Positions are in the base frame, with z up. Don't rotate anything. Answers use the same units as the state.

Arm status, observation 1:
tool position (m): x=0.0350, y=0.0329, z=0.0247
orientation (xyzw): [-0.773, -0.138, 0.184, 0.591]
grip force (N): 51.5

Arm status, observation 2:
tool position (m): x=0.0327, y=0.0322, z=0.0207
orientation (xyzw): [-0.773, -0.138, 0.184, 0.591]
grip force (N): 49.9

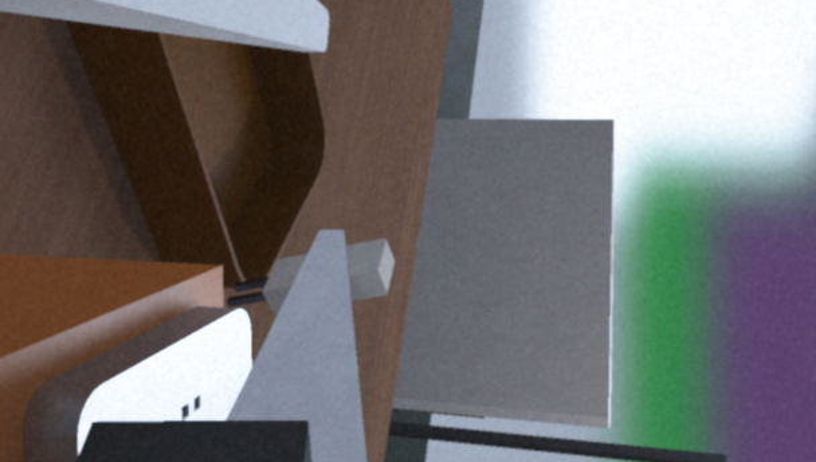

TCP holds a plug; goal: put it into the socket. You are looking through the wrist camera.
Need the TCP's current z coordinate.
0.0207 m
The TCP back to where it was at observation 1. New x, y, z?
x=0.0350, y=0.0329, z=0.0247
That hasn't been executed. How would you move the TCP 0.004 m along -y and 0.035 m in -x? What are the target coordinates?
x=-0.0023, y=0.0282, z=0.0207
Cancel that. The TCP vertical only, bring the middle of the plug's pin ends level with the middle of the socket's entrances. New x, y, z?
x=0.0327, y=0.0322, z=0.0130
